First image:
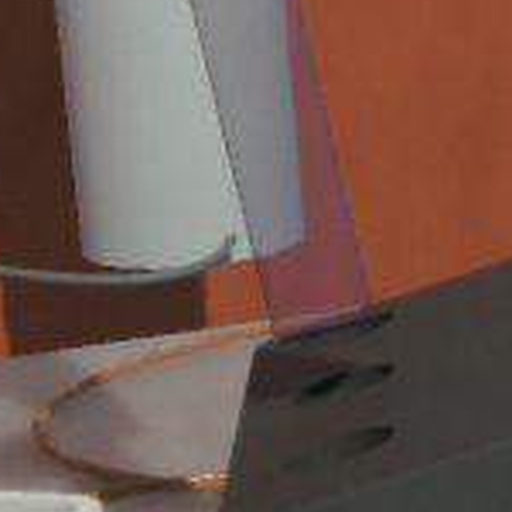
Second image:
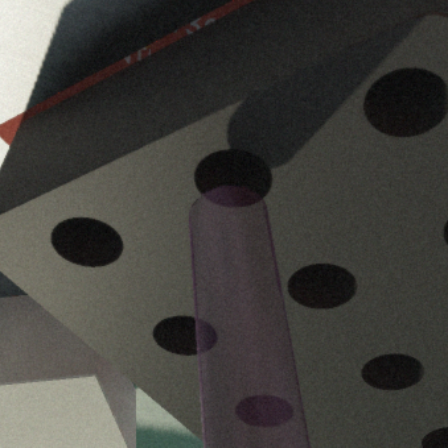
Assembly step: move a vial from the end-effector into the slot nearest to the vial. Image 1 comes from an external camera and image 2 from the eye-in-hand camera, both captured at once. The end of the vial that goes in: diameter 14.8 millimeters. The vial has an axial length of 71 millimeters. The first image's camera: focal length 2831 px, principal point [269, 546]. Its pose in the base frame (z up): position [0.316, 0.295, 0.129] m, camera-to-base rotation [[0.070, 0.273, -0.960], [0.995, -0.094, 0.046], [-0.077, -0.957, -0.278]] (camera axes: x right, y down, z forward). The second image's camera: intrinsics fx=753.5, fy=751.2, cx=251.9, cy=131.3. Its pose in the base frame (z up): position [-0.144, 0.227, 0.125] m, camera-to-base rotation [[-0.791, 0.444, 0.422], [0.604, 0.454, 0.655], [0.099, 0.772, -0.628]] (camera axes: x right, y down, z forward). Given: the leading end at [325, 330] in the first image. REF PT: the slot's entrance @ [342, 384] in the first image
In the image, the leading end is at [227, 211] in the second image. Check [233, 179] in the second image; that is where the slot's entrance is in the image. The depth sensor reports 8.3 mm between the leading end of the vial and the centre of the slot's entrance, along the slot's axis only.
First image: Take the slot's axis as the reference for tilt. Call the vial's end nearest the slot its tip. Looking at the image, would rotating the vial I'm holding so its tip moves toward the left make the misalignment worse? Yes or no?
Yes

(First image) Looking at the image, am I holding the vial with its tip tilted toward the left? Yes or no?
Yes

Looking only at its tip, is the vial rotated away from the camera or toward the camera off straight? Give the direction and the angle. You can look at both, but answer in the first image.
Toward the camera, 6°

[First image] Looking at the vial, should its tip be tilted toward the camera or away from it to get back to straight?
away

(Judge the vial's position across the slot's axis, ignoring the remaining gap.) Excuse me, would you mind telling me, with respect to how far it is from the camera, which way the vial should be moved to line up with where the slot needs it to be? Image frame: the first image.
Farther from the camera

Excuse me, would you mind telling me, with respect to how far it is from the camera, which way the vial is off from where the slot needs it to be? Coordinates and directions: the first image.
Too near the camera
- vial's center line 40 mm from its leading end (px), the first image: [256, 50]
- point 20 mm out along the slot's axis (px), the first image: [296, 252]
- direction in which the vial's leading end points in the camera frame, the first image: [0.24, 0.96, 0.15]
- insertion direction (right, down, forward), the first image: [0.33, 0.91, 0.25]
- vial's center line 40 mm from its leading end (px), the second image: [251, 403]
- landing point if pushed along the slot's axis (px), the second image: [230, 181]
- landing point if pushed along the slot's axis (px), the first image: [344, 385]
